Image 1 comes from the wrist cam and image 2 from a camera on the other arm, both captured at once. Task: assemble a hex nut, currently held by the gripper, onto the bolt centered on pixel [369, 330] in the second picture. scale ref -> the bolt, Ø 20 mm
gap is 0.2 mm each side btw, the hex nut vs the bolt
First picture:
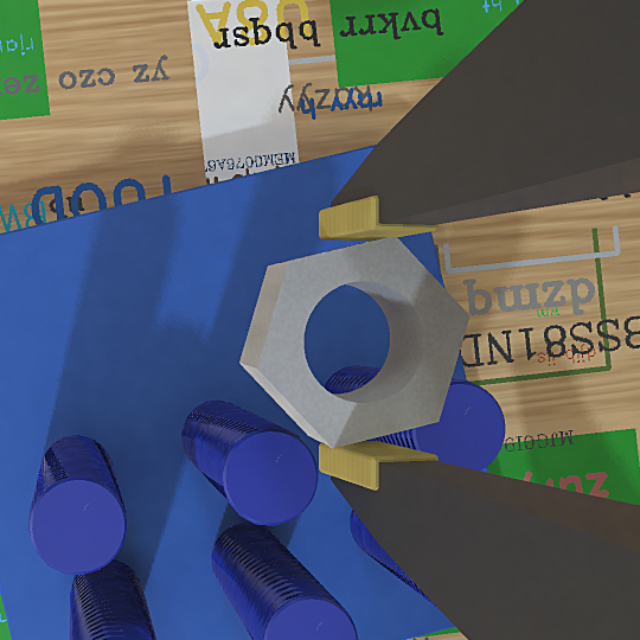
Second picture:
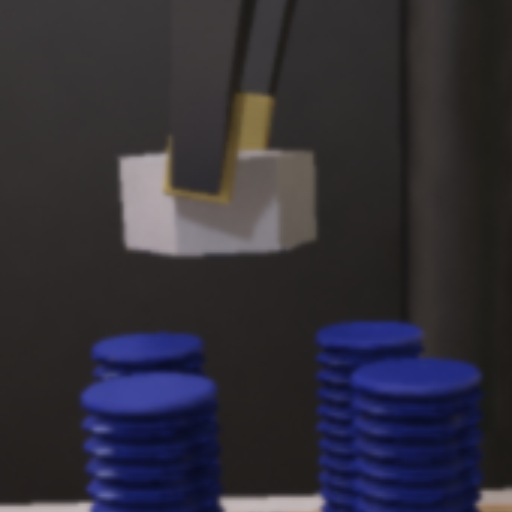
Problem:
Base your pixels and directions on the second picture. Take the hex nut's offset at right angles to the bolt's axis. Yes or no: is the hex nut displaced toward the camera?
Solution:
No
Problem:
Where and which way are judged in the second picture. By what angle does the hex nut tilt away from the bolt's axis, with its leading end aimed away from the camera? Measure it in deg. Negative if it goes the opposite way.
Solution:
1
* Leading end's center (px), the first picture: (335, 338)
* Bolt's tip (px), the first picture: (460, 429)
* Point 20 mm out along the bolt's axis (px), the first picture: (505, 441)
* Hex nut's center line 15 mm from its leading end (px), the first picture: (360, 341)
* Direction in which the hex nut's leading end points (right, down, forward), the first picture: [-0.05, -0.02, 1.00]
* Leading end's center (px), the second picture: (222, 244)
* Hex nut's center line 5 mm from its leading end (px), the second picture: (221, 218)
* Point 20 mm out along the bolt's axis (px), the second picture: (368, 218)
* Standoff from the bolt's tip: 14.1 mm
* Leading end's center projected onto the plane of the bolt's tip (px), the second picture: (225, 315)
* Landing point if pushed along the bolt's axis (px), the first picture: (316, 337)
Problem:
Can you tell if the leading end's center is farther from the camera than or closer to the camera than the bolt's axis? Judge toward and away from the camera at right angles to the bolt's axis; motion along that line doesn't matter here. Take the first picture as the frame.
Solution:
Closer
